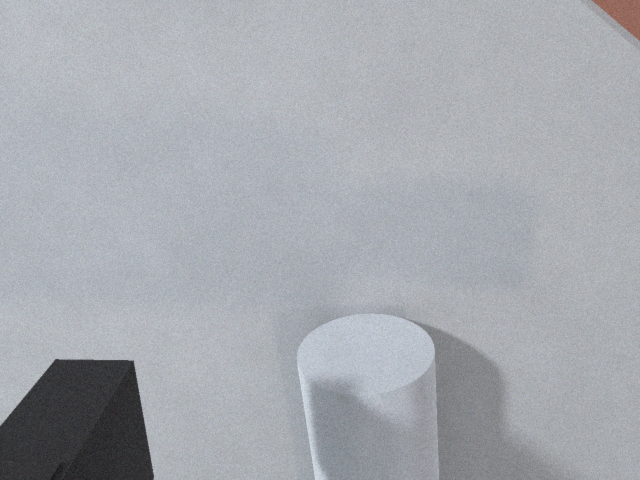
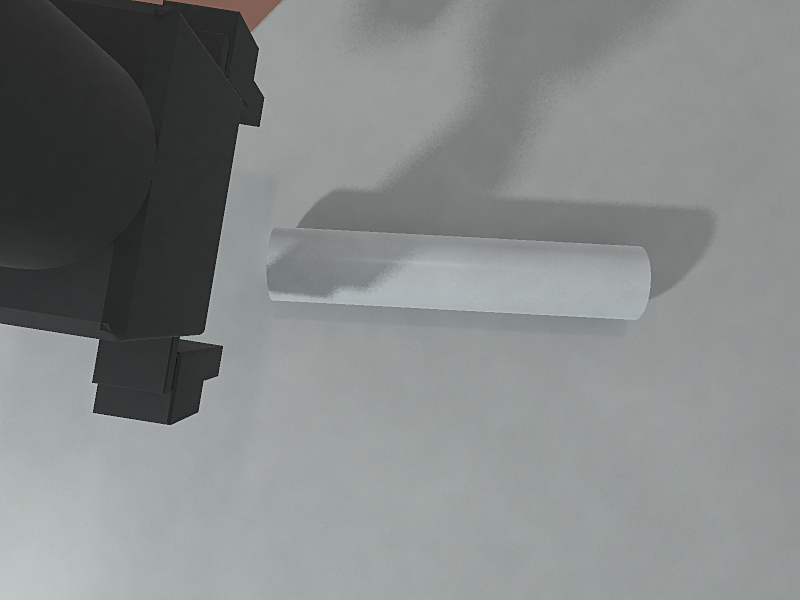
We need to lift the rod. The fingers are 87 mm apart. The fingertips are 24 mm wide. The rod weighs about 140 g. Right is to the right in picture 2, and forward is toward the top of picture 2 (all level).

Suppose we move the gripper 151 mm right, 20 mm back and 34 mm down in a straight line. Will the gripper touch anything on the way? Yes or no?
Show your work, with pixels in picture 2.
Path of the gripper's tip: [212, 231] to [572, 285]
Height above the table: 62 mm to 27 mm
Nothing is in the way.
Answer: No
